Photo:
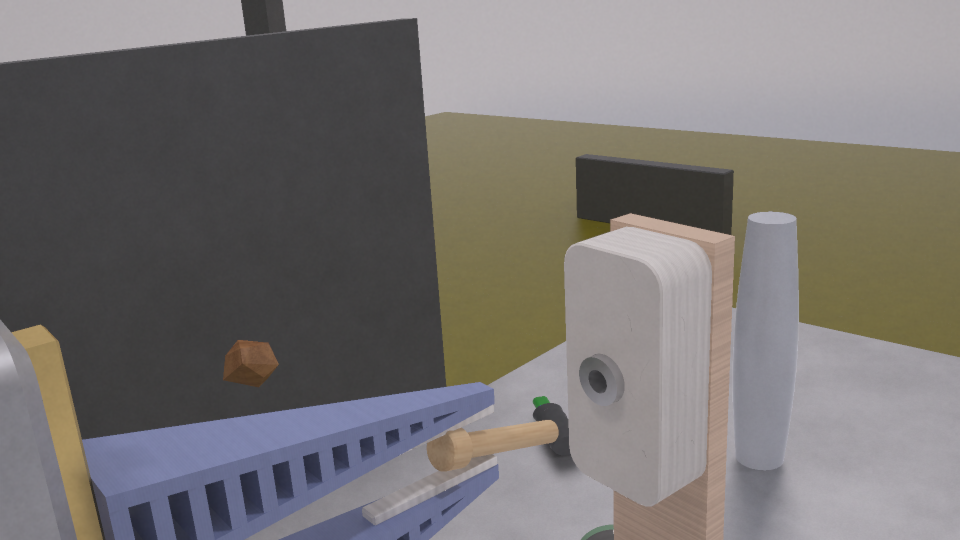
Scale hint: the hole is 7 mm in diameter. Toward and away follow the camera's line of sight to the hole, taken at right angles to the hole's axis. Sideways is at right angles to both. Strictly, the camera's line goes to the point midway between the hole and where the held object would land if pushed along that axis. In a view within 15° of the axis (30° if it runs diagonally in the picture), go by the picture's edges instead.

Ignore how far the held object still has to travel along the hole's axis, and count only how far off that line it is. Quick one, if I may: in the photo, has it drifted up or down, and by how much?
Down, 6.6 mm
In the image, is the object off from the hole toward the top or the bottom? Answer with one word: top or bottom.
bottom
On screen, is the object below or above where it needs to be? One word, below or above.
below
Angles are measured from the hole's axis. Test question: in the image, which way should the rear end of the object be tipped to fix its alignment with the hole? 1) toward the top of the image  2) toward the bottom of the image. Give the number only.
2
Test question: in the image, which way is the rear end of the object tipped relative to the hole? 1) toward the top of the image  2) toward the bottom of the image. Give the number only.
1
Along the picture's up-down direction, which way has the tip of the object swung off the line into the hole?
Downward
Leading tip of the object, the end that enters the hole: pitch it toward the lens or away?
Toward the lens
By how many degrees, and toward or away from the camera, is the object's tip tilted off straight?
18 degrees, away from the camera.
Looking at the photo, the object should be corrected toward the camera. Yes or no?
Yes
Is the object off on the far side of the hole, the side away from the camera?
Yes
